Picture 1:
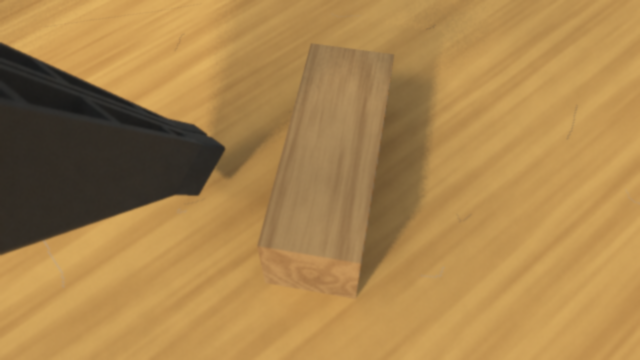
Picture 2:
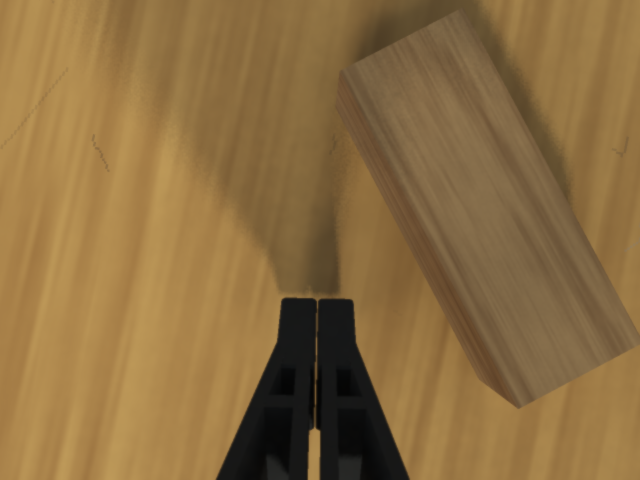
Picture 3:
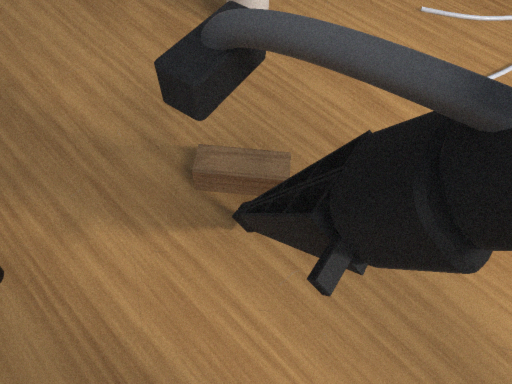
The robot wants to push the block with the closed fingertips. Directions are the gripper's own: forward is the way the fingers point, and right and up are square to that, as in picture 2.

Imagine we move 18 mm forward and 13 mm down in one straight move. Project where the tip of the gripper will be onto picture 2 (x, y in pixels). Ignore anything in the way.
[317, 318]

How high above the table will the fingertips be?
-7 mm

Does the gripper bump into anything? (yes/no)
yes
